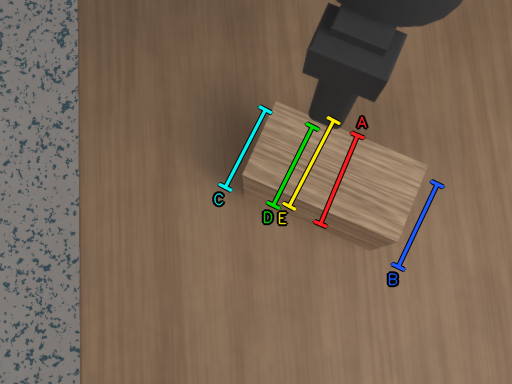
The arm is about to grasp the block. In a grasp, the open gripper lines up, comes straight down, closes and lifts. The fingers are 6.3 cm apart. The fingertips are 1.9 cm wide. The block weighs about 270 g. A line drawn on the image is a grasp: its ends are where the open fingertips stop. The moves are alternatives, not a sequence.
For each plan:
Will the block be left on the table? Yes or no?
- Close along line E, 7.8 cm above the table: Yes
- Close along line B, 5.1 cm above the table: Yes
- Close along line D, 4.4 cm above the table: No
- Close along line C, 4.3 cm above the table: Yes
